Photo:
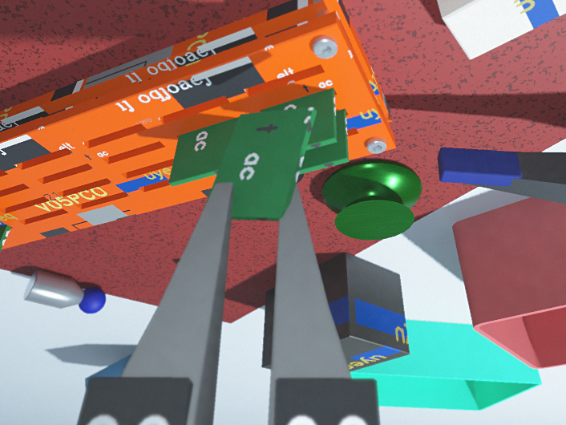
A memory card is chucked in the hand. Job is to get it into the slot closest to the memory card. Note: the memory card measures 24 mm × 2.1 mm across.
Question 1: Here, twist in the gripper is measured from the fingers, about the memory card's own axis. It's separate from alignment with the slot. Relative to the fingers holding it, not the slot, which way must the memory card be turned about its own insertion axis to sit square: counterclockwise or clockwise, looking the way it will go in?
Clockwise
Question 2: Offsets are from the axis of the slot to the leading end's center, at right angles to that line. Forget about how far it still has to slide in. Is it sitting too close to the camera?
Yes
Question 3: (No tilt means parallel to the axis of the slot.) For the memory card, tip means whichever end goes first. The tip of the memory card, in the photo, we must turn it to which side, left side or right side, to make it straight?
left
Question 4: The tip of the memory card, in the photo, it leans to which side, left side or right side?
right
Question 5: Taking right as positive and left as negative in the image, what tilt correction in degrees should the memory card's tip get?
-13°
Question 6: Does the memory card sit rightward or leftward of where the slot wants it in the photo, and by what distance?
Leftward, 1.4 mm
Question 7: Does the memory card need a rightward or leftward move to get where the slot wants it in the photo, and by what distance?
Rightward, 1.4 mm
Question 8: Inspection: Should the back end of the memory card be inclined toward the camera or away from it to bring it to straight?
The back end should be inclined 9° toward the camera.
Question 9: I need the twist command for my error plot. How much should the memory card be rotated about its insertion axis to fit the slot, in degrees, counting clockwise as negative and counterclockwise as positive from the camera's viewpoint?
-2°
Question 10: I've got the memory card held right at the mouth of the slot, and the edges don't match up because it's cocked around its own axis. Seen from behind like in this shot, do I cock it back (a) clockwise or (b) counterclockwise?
a
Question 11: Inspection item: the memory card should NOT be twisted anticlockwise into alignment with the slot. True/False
True
